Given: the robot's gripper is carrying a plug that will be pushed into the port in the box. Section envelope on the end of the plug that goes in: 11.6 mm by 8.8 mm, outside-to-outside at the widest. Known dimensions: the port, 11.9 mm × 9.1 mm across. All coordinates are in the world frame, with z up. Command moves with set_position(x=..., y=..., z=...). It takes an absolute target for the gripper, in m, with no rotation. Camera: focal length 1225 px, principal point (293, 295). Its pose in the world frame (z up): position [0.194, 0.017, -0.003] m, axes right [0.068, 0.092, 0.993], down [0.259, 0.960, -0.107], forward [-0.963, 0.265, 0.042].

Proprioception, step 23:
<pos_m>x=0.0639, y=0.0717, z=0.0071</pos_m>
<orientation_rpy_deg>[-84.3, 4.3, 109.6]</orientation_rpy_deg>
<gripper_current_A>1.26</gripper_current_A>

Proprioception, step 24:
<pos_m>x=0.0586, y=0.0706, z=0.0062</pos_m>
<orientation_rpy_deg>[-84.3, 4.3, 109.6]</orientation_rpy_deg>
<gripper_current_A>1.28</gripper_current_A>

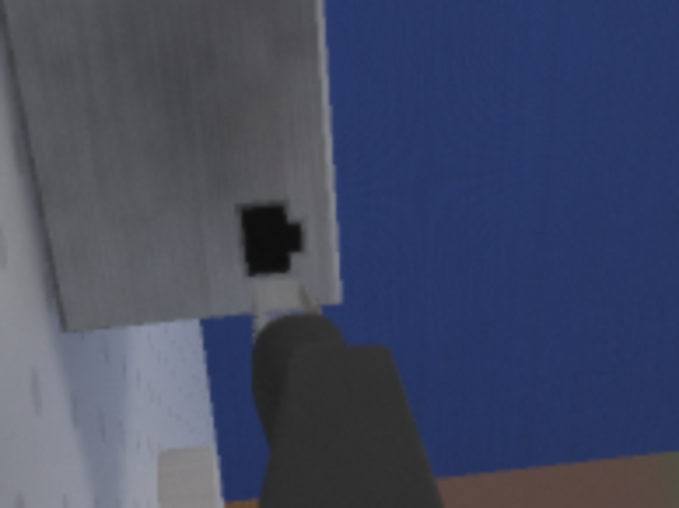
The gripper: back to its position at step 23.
set_position(x=0.0639, y=0.0717, z=0.0071)

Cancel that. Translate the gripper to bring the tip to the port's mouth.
set_position(x=0.0402, y=0.0635, z=0.0062)
